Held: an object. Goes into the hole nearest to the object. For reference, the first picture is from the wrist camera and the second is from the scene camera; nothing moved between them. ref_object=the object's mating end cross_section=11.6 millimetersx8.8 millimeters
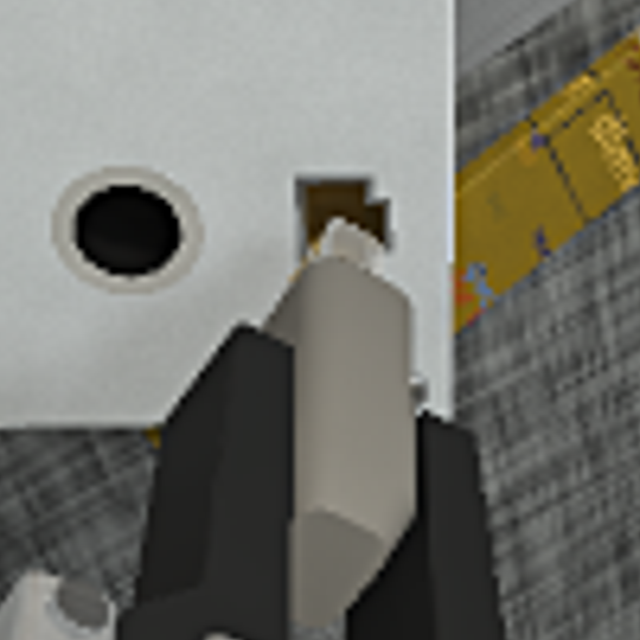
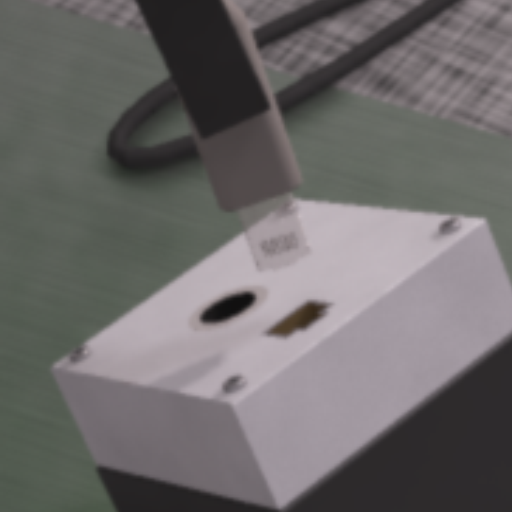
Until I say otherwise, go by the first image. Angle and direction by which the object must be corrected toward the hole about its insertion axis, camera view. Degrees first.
34° counterclockwise
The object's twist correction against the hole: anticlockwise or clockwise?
The twist correction is anticlockwise.
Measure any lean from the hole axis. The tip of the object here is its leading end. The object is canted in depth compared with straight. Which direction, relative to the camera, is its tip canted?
Away from the camera
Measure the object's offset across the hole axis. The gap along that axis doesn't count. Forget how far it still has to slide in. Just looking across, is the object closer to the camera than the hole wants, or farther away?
closer
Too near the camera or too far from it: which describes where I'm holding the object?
Too near the camera.
